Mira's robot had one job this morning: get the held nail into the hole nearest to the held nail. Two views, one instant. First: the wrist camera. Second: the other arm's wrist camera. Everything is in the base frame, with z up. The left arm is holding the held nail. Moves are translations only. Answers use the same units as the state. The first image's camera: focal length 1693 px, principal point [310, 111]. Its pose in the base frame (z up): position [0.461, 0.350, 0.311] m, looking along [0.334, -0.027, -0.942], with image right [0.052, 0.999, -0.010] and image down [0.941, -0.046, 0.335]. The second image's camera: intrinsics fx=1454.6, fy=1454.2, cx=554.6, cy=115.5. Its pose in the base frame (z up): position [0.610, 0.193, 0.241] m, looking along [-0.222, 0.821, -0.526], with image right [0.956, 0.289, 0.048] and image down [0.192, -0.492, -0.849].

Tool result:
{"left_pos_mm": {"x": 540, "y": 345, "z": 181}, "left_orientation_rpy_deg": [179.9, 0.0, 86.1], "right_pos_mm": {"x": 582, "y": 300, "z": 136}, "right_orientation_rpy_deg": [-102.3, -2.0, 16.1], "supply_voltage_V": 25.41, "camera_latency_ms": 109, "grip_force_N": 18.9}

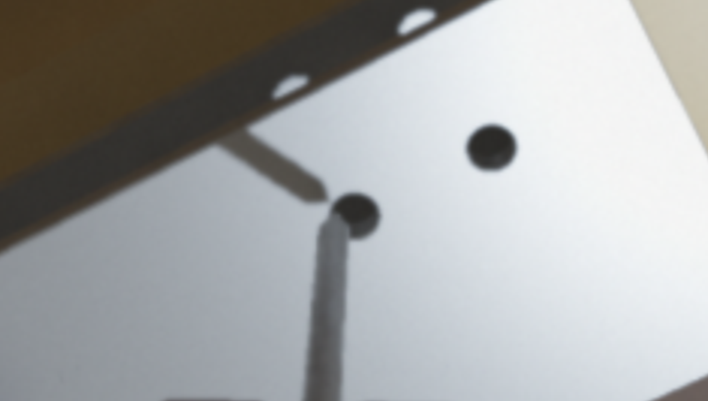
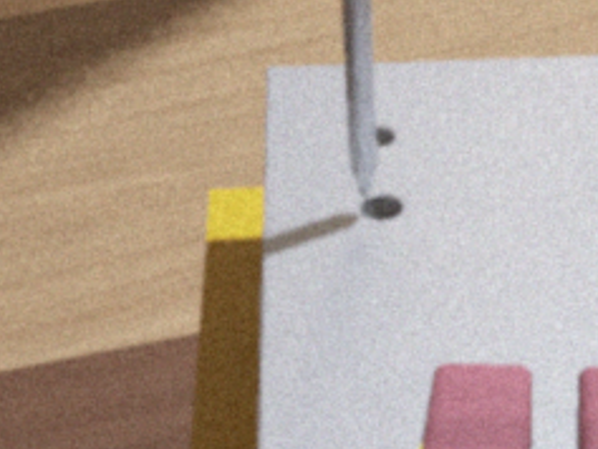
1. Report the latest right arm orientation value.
[-102.3, -2.0, 16.1]
